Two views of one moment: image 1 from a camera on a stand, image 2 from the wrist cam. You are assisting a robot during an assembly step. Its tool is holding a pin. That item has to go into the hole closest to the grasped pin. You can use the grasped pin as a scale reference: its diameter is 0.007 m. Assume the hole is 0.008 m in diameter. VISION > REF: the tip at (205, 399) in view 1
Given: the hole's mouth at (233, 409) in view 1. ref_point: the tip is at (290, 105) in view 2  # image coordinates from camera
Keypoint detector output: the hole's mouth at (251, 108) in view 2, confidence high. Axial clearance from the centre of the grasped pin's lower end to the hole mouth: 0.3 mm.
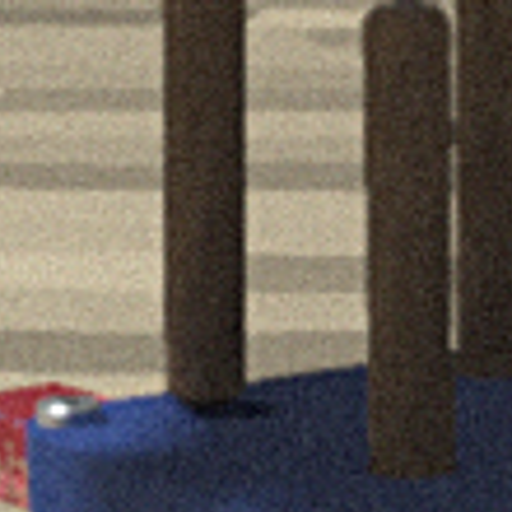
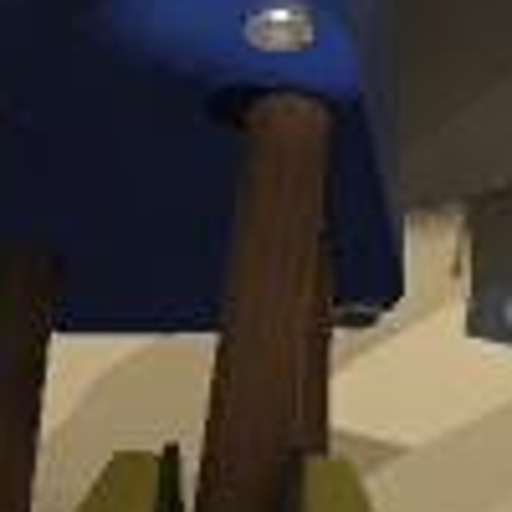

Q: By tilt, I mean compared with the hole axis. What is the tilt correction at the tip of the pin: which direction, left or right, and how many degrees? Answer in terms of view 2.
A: Left, 4°
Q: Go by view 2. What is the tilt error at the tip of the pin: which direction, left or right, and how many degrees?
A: Right, 4°
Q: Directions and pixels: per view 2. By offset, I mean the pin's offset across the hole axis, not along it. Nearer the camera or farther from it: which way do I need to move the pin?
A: Farther from it.
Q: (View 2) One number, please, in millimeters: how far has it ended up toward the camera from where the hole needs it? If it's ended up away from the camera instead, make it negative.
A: +1 mm
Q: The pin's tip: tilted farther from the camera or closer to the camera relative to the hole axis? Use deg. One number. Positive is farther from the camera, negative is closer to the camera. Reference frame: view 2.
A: 0
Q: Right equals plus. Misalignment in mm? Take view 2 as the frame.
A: 3 mm
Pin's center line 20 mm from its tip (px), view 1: (204, 164)
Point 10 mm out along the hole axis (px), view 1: (230, 291)
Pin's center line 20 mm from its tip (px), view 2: (266, 301)
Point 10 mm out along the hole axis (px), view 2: (247, 203)
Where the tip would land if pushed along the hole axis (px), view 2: (290, 102)
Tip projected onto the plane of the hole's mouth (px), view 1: (205, 403)
